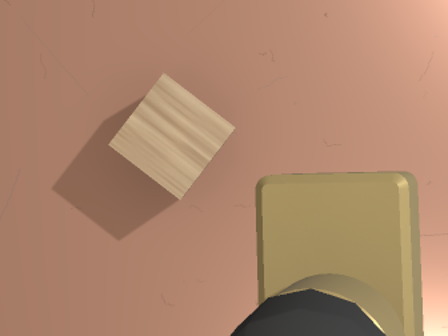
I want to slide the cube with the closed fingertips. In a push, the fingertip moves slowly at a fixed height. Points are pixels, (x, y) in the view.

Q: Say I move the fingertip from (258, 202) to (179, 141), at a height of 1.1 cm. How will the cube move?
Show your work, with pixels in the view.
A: In the view, it goes mostly left.
The center of mass is at (173, 137).
The push's line passes through the center of mass.
Pushing left, through the center of mass, slides it with almost no turn.
Answer: It slides along with almost no turn.
